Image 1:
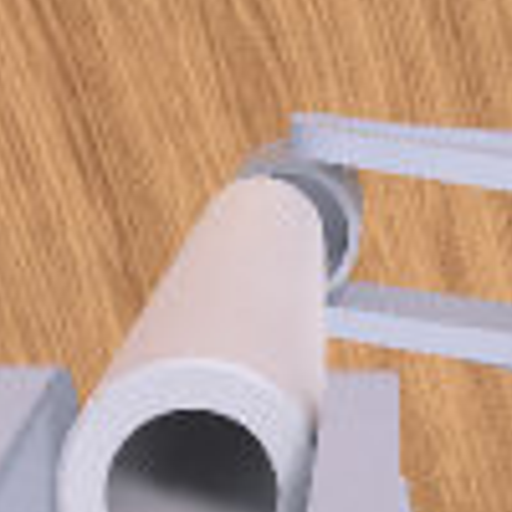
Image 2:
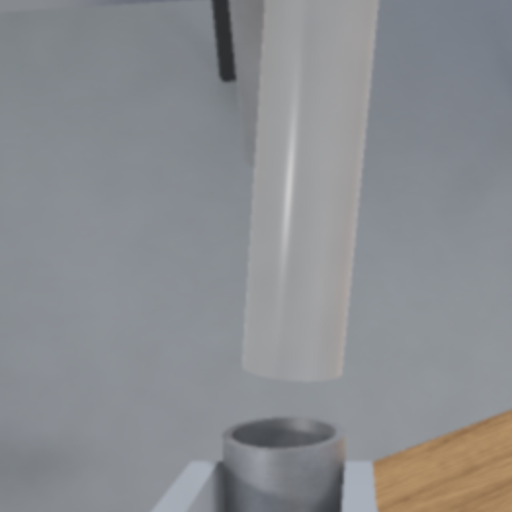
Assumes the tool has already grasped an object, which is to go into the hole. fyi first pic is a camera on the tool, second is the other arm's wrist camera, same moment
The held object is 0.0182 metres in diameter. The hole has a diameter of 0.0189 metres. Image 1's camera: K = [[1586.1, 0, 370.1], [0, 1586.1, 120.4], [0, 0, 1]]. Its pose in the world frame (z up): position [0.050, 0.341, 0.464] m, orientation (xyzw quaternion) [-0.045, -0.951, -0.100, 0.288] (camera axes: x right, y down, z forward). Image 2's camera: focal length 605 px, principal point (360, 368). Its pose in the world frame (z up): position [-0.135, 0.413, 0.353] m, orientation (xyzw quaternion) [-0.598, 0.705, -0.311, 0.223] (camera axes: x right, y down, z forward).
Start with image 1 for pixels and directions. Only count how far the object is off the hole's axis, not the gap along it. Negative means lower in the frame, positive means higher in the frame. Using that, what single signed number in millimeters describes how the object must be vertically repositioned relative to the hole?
-1.8 mm

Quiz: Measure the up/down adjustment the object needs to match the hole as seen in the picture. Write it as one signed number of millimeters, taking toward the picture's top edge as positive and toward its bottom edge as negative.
-1.8 mm

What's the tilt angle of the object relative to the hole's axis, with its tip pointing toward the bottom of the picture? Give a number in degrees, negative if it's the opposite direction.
5

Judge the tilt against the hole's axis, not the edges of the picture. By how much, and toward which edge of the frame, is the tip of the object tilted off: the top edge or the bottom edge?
5° toward the bottom edge

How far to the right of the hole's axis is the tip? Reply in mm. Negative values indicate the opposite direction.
-2.8

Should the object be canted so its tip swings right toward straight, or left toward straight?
Right

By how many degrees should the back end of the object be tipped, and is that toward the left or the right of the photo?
3°, toward the left.
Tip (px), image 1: (260, 240)
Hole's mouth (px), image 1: (285, 234)
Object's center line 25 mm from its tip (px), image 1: (253, 267)
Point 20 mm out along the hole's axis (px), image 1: (275, 267)
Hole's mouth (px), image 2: (284, 432)
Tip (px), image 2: (292, 369)
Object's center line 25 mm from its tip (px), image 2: (303, 230)
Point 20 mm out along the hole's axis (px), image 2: (282, 322)
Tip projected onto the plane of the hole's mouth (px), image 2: (293, 427)
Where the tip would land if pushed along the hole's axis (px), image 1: (266, 222)

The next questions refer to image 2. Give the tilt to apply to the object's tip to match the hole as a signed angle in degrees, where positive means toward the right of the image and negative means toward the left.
+6°

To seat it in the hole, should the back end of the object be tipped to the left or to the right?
left
